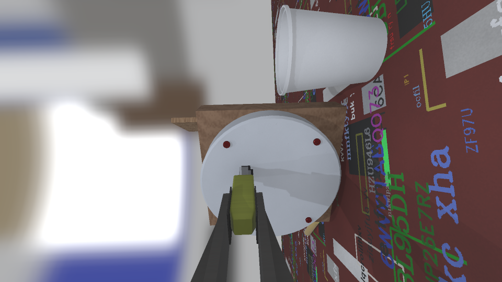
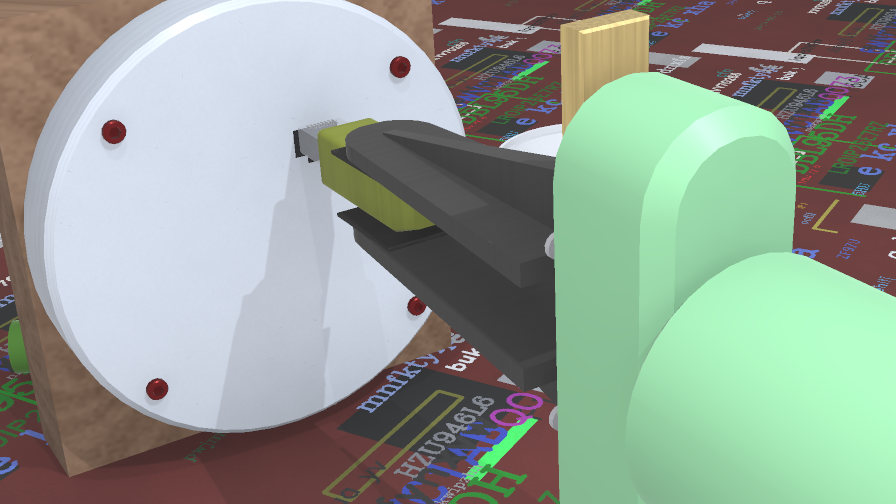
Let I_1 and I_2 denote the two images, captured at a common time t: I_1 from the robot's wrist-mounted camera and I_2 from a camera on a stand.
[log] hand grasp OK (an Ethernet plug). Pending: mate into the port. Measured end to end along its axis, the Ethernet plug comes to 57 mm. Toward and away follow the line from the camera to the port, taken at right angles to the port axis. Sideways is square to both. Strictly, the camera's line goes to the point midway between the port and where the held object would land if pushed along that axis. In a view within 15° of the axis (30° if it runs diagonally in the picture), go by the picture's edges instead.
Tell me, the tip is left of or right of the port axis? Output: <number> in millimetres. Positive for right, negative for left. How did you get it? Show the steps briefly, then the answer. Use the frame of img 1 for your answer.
Tip at (244, 173), port at (246, 172)
Gap along the axis ≈ 1.5 mm
Pushed straight in, it lands at (244, 172)
Its miss has a component of 1.9 px left
Scale that way ≈ 1.24 px/mm
Offset = 1.9 / 1.24 = 1.5 mm
Final answer: -1.5
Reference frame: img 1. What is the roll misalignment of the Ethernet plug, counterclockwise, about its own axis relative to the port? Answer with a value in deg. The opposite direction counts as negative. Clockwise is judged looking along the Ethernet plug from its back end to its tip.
0
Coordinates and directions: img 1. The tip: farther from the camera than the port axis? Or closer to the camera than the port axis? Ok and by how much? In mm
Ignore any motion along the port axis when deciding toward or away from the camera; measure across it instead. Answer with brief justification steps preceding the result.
Img 1: tip at (244, 173), port at (246, 172)
Img 2: tip at (319, 134), port at (316, 139)
Let g be the gap along the axis, d the offset away from img 1's camera, and s the offset to the right in img 1
s ≈ -1.6 mm
In img 1 it looks 0.5 mm out along the axis: 0.51 g + 0.86 d + 0.01 s = 0.5
In img 2 it looks 0.1 mm out along the axis: 0.51 g - 0.68 d + 0.53 s = 0.1
Solving: g = 1.5 mm, d = -0.3 mm
Final answer: Closer, 0.3 mm
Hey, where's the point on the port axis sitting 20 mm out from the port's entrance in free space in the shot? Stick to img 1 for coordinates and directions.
(245, 186)
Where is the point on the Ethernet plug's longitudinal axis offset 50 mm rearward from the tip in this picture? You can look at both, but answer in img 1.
(243, 218)
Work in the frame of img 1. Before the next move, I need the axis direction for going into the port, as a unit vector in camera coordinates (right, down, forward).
[-0.02, -0.37, 0.93]
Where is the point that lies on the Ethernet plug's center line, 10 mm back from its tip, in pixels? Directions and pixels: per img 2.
(337, 145)
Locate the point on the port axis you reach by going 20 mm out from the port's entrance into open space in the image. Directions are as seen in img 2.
(352, 161)
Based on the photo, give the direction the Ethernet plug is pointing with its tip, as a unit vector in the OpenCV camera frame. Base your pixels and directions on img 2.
[-0.52, -0.34, 0.79]
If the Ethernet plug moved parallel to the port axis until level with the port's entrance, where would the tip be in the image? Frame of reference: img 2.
(316, 133)
